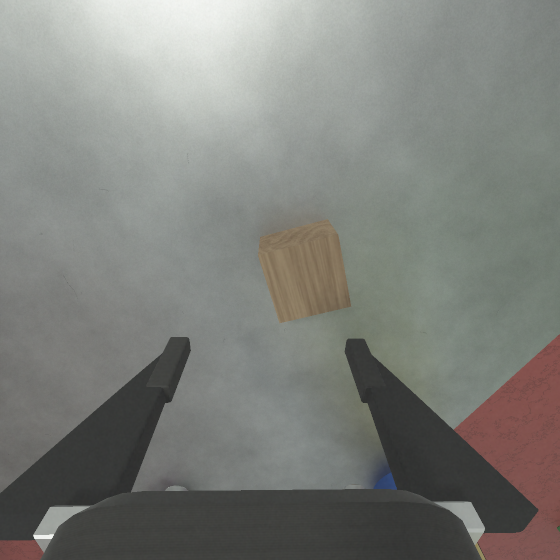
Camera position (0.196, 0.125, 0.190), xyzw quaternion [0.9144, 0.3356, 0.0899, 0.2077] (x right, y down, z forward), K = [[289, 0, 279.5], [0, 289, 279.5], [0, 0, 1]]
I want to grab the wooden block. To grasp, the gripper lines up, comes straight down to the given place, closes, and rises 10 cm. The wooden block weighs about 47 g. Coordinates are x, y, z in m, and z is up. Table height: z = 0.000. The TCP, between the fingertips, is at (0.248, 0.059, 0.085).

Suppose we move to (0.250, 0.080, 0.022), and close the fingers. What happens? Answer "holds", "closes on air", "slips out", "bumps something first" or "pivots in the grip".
holds

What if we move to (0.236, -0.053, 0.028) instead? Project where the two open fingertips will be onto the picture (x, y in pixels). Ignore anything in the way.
(111, 381) and (207, 381)

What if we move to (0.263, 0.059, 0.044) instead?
(228, 312) and (346, 314)

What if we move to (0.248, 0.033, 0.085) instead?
(159, 378) and (305, 378)

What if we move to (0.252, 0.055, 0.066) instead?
(200, 329) and (335, 330)
